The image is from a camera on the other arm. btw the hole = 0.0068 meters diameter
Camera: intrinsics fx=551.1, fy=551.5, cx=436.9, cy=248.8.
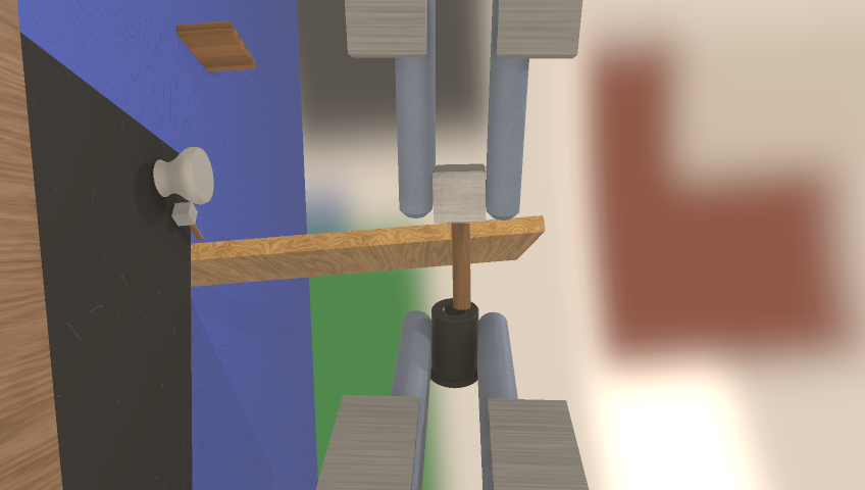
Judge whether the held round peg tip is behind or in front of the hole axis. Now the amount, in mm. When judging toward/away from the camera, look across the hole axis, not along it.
behind, 0.8 mm
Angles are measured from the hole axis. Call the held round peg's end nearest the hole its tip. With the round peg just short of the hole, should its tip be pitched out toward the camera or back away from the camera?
Back away from the camera
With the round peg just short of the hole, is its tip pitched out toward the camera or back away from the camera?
Out toward the camera
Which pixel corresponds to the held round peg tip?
(462, 306)
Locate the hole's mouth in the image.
(455, 308)
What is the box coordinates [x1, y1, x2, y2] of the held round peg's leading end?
[453, 303, 470, 310]
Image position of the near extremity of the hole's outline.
(455, 314)
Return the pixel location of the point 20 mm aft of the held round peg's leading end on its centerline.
(460, 246)
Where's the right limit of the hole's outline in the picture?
(465, 309)
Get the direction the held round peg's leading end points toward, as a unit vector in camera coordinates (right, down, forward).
[0.03, 0.96, 0.29]
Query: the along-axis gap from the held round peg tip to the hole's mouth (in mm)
0.5 mm
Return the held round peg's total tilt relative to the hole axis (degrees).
7°
